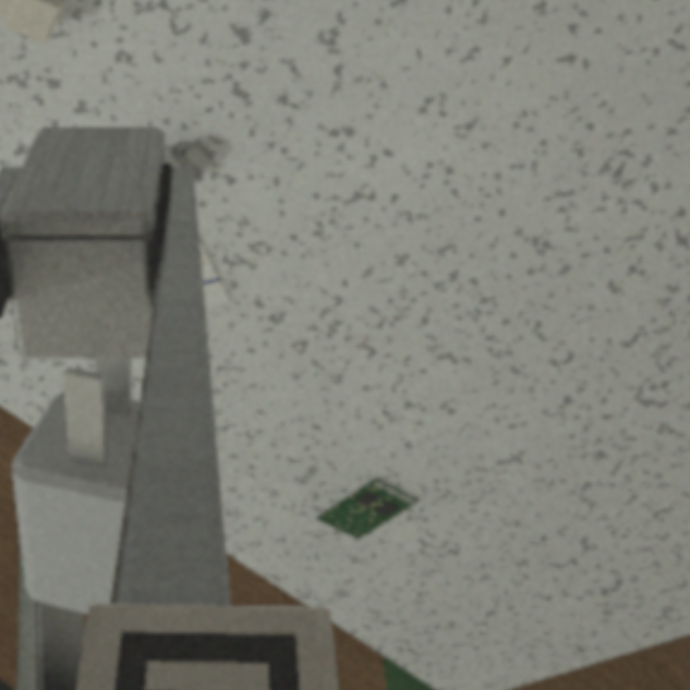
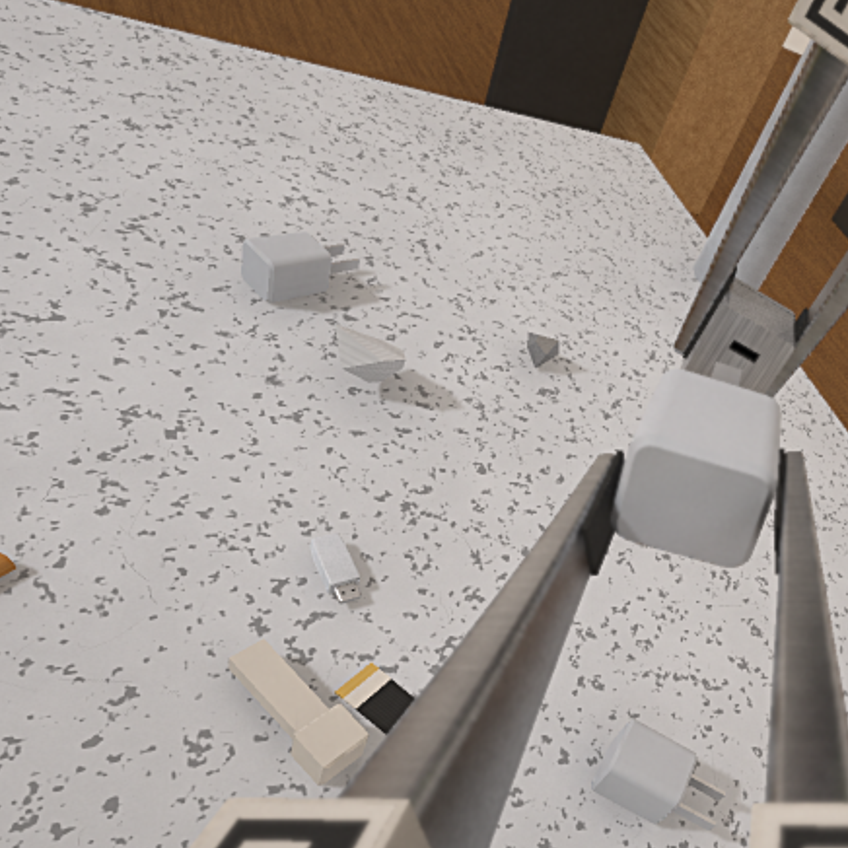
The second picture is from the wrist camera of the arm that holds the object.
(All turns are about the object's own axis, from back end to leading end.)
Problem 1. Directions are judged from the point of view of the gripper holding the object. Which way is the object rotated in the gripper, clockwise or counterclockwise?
Clockwise
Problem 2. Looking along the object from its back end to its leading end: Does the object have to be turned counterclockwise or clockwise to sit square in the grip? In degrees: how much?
Counterclockwise, 20°
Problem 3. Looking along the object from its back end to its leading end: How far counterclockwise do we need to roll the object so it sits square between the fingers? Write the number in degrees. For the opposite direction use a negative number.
20
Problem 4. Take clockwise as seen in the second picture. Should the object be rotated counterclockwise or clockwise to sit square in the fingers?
Counterclockwise
